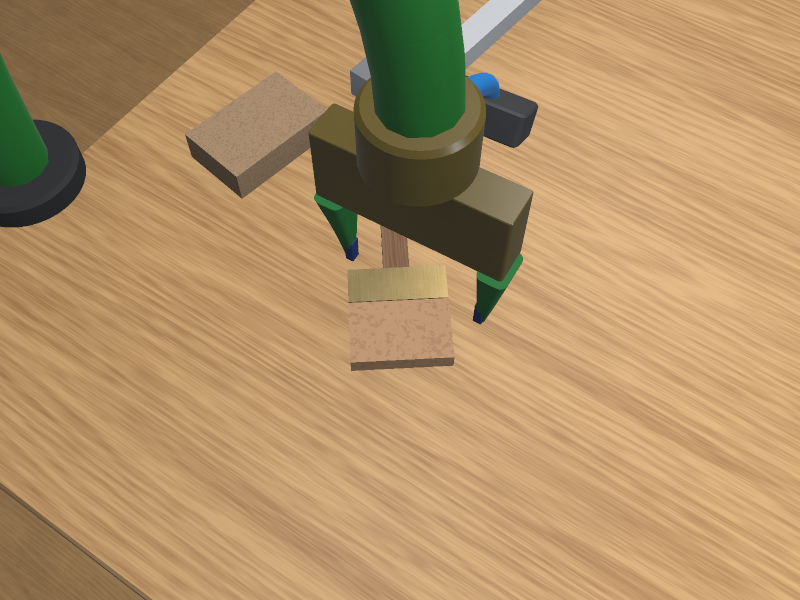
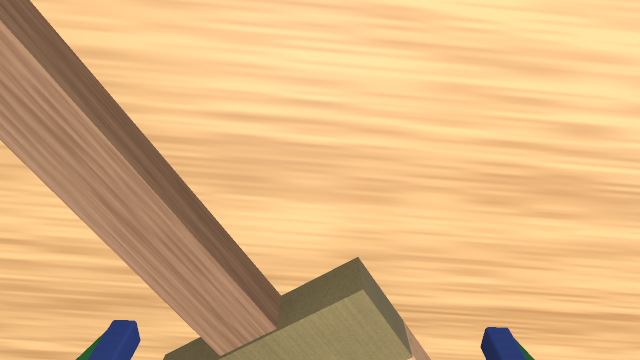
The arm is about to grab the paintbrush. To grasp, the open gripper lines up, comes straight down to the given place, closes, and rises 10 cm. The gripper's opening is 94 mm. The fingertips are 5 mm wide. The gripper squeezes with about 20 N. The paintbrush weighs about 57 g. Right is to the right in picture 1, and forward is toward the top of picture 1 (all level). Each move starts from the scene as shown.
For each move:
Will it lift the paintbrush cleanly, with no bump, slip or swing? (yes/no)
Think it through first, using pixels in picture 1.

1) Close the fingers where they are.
Open fingertips: [356, 257] and [474, 316]
Their height above the table: 6 mm
Way in: clear.
The fingers overlap it by 7 mm from their tips.
Width at the pads: 55 mm
Once gripped, the pads press on it about 30° from head-on.
Weight: about 57 g
Center of mass: [396, 277], 11 mm horizontally from the middle of where it's gripped
The pads can hold that.
Answer: yes

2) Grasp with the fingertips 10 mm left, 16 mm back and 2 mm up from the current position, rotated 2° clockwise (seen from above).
Open fingertips: [342, 273] and [460, 337]
Their height above the table: 7 mm
Way in: clear.
The fingers overlap it by 6 mm from their tips.
Width at the pads: 85 mm
Once gripped, the pads press on it about 15° from head-on.
Weight: about 57 g
Center of mass: [396, 277], 21 mm horizontally from the middle of where it's gripped
The pads can hold that.
Answer: yes

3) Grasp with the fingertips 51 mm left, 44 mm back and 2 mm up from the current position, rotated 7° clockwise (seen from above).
Open fingertips: [283, 304] and [394, 380]
Their height above the table: 8 mm
Way in: clear.
The fingers overlap it by 4 mm from their tips.
They meet a corner or a slope.
That's too steep for friction to hold.
Answer: no

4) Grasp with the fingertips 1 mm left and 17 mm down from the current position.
Open fingertips: [355, 271] and [471, 329]
Their height above the table: -11 mm
Way in: a finger hits the table at [350, 256].
Answer: no

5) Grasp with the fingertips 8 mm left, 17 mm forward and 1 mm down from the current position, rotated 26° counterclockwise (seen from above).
Open fingertips: [335, 262] and [469, 270]
Their height above the table: 4 mm
Way in: clear.
The fingers overlap it by 8 mm from their tips.
Width at the pads: 43 mm
Once gripped, the pads press on it about 10° from head-on.
Weight: about 57 g
Center of mass: [396, 277], 11 mm horizontally from the middle of where it's gripped
The pads can hold that.
Answer: yes

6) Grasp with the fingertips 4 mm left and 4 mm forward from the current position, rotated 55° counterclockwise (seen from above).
Open fingertips: [345, 305] and [469, 258]
Their height above the table: 6 mm
Way in: clear.
The fingers overlap it by 7 mm from their tips.
Width at the pads: 71 mm
Once gripped, the pads press on it about 10° from head-on.
Weight: about 57 g
Center of mass: [396, 277], 7 mm horizontally from the middle of where it's gripped
The pads can hold that.
Answer: yes
